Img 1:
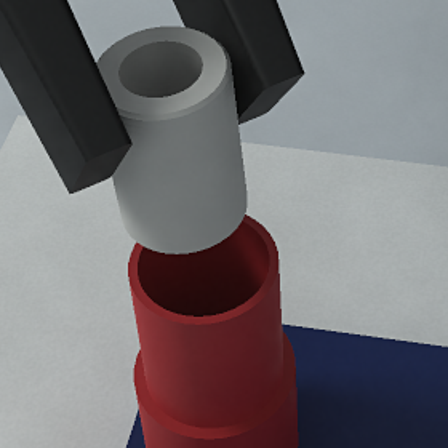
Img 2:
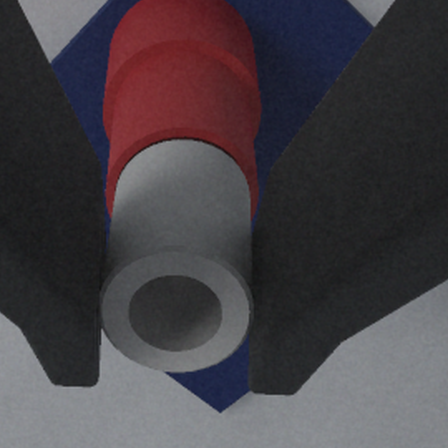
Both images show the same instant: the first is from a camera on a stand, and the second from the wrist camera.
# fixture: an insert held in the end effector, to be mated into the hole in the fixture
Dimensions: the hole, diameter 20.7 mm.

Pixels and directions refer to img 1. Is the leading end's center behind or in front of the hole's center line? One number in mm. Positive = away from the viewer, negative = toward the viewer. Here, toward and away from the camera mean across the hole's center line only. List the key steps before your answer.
Img 1: leading end at [184, 204], hole at [203, 263]
Img 2: leading end at [182, 200], hole at [181, 196]
Let g be the gap along the axis, d the offset away from img 1's camera, and s the offset to the right in img 1
s ≈ -1.9 mm
In img 1 it looks 9.2 mm out along the axis: 0.64 g + 0.77 d + 0.01 s = 9.2
In img 2 it looks 0.6 mm out along the axis: 0.51 g - 0.78 d + 0.36 s = 0.6
Solving: g = 9.2 mm, d = 4.4 mm
So: 4.4
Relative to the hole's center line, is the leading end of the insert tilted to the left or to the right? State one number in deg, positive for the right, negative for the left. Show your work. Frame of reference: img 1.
Leading end at [184, 204]
20 mm back along its center line: [168, 111]
If it were straight, that would be at [173, 111]
The difference has a component of 5.3 px to the left
At about 7.02 px/mm, that's 5.3 / 7.02 = 0.8 mm
Its back end leans asin(0.8 / 20) = 2° that way, so its leading end points to the right
So: 2
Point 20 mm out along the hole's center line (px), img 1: [194, 175]
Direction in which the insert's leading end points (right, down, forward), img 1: [0.04, 0.74, 0.67]
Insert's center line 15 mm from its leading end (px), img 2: [178, 256]
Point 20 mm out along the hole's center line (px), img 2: [181, 270]
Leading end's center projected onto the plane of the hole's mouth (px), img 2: [182, 169]
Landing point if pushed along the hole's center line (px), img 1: [188, 243]
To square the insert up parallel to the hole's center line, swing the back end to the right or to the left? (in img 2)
Right
